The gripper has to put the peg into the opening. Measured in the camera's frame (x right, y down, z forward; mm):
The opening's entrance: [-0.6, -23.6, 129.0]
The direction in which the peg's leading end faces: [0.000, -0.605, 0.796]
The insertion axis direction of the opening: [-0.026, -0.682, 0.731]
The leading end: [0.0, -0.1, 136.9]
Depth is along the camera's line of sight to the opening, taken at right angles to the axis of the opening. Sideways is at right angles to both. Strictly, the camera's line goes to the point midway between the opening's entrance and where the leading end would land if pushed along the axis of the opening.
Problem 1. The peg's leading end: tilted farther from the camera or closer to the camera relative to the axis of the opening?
Farther
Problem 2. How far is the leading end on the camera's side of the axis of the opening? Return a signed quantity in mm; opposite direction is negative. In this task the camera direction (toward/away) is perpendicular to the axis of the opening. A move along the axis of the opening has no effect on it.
-22.6
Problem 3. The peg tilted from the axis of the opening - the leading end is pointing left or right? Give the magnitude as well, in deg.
Right, 1 degree
